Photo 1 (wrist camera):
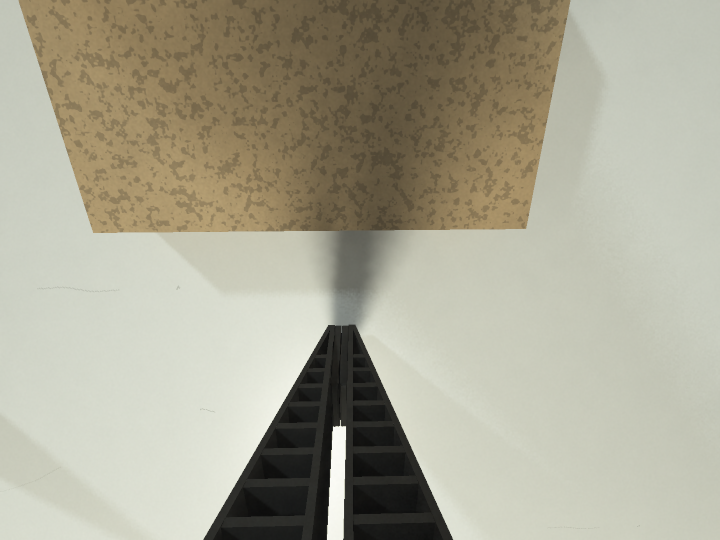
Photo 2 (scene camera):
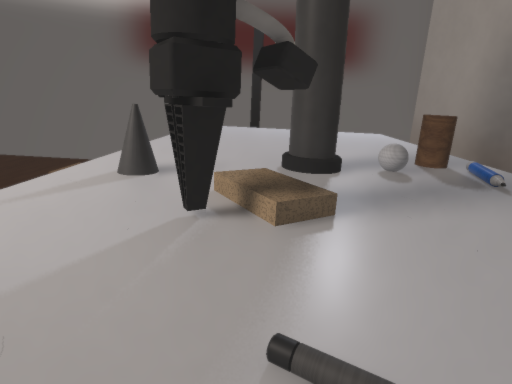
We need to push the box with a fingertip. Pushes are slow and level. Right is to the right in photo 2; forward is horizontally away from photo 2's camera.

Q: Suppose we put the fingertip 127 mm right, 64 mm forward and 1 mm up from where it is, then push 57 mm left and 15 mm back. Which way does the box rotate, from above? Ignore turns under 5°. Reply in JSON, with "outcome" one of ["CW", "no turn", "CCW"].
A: {"outcome": "no turn"}
